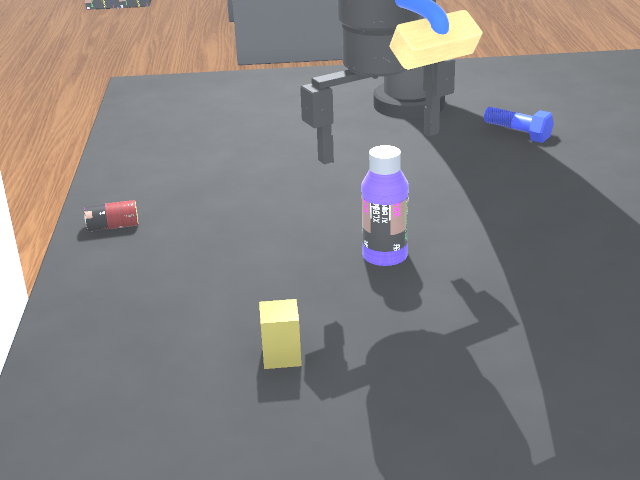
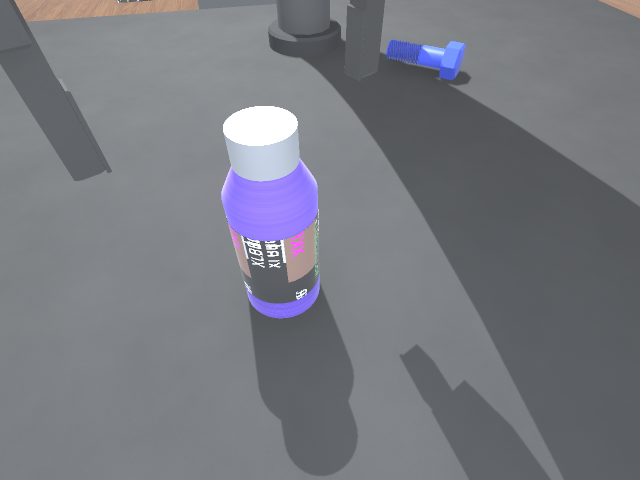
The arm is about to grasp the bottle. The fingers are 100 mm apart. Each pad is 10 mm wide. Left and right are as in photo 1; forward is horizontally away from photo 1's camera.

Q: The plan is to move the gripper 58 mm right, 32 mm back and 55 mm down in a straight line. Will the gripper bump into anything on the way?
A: No.
